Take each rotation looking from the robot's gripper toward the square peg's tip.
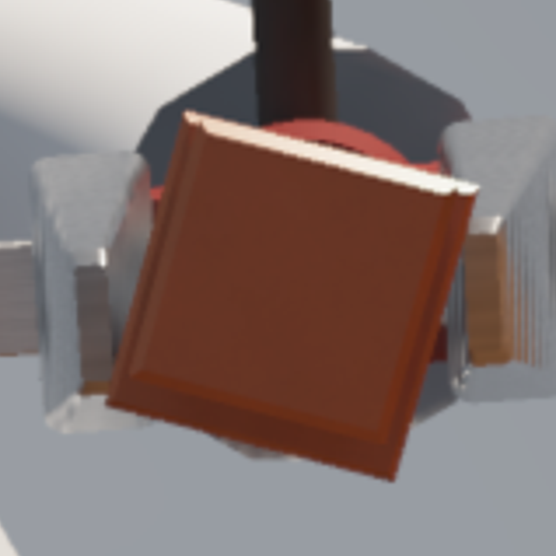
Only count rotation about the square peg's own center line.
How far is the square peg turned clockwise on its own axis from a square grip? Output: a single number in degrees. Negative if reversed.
-19.0
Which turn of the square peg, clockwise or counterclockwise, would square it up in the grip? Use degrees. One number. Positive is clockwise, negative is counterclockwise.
19.0
